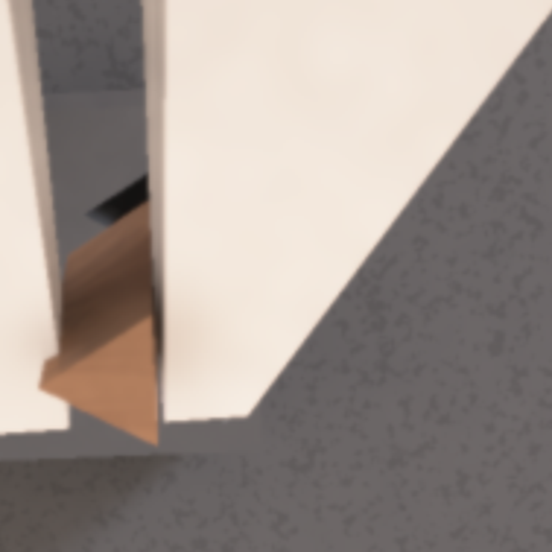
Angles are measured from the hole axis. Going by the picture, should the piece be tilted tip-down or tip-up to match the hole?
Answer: tip-down
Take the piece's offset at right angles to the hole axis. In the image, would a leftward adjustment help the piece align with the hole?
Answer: No
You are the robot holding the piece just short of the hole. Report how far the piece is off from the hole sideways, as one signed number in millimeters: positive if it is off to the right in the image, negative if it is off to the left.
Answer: -1 mm
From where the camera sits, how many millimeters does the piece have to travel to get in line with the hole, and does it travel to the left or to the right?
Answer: 1 mm, to the right
